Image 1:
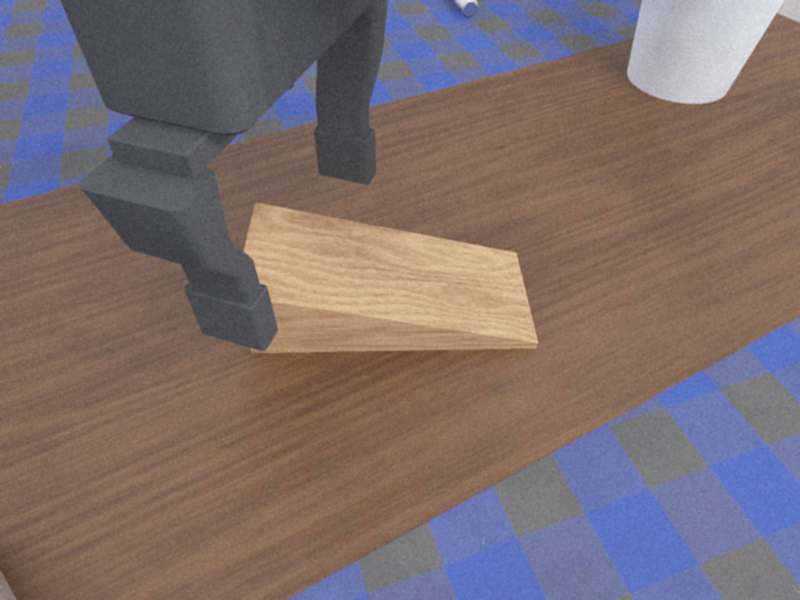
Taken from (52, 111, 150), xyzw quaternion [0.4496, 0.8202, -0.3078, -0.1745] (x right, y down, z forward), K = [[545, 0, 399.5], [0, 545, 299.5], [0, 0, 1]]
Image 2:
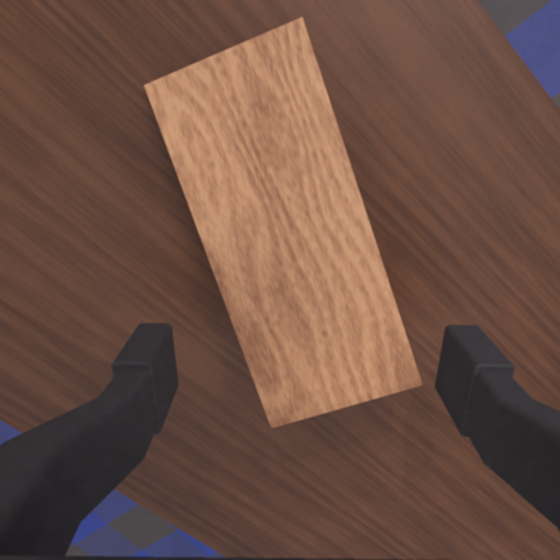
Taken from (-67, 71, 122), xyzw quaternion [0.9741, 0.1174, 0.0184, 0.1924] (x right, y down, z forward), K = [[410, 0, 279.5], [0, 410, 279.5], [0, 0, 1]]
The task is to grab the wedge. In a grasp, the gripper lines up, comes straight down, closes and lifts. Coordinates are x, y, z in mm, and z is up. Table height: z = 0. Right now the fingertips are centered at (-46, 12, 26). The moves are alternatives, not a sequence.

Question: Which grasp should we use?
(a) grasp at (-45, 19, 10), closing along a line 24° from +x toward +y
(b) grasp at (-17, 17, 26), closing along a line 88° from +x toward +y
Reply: (a)

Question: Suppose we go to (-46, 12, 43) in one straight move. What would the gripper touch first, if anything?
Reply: Nothing

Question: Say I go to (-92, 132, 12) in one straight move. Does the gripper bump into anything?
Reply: No.

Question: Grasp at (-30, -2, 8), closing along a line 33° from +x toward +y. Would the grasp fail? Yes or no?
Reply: No

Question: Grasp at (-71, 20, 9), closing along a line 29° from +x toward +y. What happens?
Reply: A finger hits the wedge on the way in.

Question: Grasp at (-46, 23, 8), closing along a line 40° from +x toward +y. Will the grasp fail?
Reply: No.

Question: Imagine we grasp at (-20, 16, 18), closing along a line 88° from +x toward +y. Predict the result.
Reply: It slips out as the fingers close.

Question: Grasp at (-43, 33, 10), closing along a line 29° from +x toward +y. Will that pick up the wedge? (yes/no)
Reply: yes

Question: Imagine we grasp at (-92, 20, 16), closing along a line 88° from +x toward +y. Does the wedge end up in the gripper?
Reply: No
